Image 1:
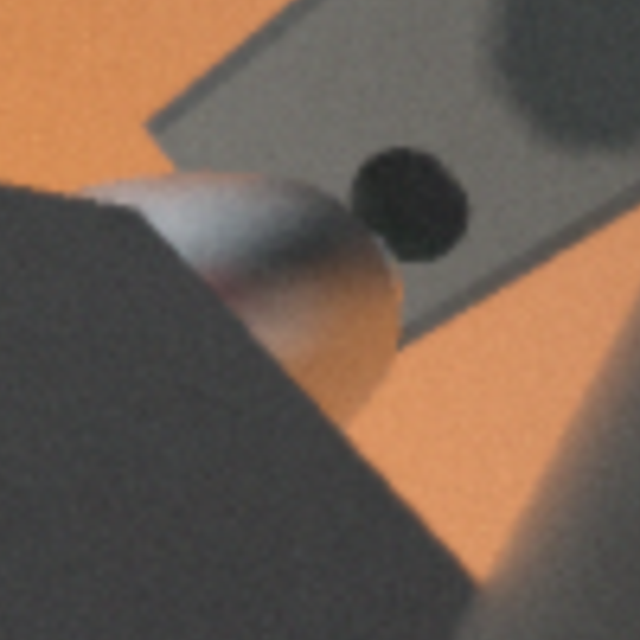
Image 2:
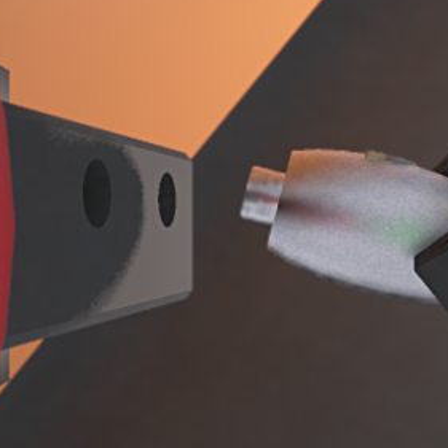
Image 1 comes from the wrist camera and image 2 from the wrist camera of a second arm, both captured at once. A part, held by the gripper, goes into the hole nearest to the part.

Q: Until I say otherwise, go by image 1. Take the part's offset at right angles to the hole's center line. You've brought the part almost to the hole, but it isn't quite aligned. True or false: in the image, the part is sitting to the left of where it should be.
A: False

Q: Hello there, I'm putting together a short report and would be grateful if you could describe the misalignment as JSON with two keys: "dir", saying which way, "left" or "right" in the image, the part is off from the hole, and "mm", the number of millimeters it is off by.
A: {"dir": "right", "mm": 1.3}

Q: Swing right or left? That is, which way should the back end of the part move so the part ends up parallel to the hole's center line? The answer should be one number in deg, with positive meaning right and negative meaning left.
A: 18
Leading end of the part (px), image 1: (353, 280)
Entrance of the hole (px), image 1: (408, 206)
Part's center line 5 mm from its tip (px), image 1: (301, 298)
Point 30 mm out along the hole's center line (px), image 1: (215, 375)
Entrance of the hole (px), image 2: (167, 199)
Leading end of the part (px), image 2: (247, 191)
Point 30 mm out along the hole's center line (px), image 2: (359, 199)
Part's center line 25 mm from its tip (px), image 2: (403, 232)
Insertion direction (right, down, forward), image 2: [-0.99, 0.00, 0.10]
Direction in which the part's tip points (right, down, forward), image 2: [-0.96, -0.25, -0.08]
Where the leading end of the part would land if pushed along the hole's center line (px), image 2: (166, 192)
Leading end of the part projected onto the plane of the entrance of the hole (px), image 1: (425, 215)

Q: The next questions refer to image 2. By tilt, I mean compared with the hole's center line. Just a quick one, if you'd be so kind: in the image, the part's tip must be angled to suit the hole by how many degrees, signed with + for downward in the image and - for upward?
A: +15°

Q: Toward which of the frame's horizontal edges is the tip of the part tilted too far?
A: Toward the top edge
